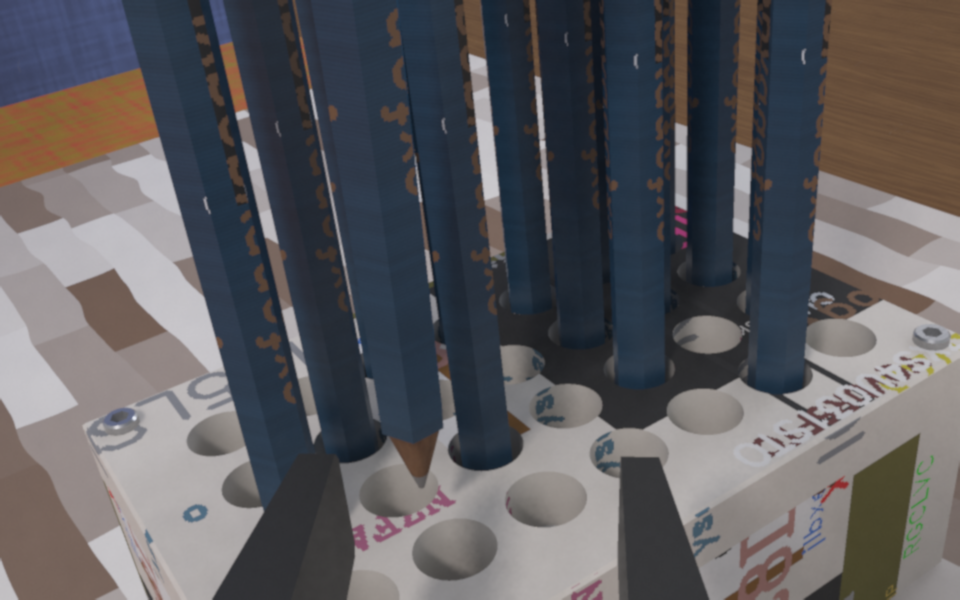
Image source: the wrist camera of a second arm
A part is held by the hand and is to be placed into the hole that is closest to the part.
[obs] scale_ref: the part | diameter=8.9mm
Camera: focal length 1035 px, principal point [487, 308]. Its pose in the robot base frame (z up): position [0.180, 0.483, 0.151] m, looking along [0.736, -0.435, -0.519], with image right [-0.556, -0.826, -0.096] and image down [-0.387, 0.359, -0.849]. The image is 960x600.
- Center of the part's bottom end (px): [421, 485]
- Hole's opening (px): [454, 548]
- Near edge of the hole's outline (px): [460, 579]
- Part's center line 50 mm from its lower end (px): [378, 170]
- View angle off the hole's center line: 46°
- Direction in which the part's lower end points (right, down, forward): [0.05, 0.77, 0.63]
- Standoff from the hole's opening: 8.8 mm
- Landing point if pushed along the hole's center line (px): [429, 533]
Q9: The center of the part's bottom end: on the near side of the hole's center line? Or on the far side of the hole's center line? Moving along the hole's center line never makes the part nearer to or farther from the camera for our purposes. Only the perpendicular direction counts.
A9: Far side
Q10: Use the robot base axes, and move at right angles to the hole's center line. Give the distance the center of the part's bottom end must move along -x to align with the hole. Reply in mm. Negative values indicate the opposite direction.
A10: +4.7
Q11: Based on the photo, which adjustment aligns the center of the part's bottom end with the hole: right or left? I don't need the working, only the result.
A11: Right
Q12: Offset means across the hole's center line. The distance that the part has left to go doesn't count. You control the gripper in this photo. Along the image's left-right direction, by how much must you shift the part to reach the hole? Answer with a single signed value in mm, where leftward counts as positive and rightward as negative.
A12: -3.1 mm
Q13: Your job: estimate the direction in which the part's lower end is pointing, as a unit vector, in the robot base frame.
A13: [0.14, -0.04, -0.99]
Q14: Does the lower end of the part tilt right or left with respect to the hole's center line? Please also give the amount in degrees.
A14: Left, 1°
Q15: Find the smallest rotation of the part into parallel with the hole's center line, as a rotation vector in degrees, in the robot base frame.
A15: [2, 8, 0]
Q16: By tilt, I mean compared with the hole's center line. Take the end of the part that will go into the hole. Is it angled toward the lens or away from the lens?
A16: Away from the lens
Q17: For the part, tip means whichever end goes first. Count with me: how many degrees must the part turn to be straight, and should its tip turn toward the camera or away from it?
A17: 8 degrees, toward the camera.
